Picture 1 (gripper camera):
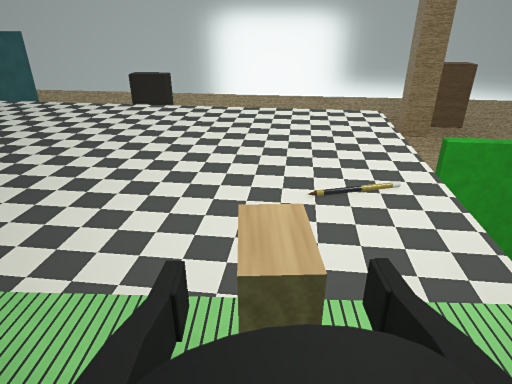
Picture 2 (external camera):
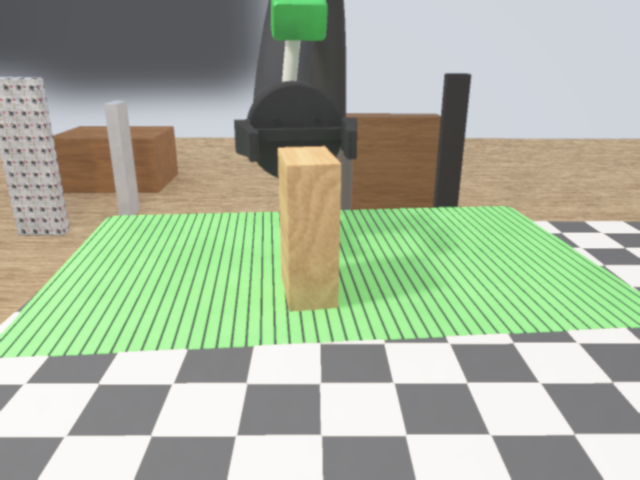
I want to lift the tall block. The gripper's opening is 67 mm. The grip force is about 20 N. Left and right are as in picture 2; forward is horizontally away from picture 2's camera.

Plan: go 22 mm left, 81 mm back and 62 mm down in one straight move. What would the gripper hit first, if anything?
The tall block
